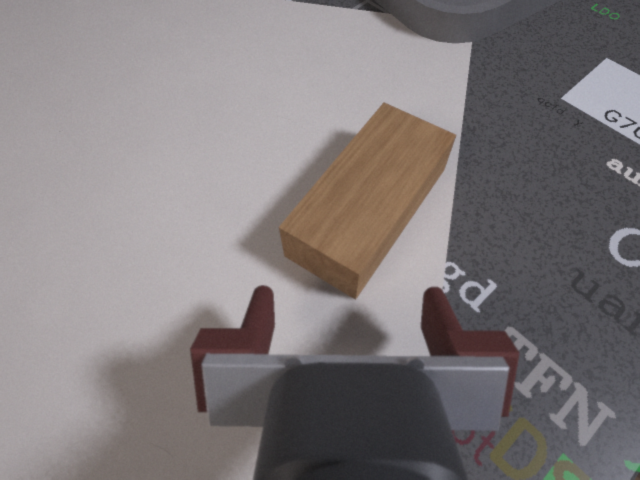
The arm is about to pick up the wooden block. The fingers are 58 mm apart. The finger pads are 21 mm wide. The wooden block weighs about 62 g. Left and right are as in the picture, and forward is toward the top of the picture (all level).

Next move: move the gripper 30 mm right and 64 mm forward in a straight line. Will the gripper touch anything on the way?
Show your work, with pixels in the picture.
Path of the gripper's tip: [347, 309] to [408, 179]
Height above the table: 27 mm to 27 mm
After 31 mm, a finger hits the wooden block at [308, 244].
Answer: Yes.
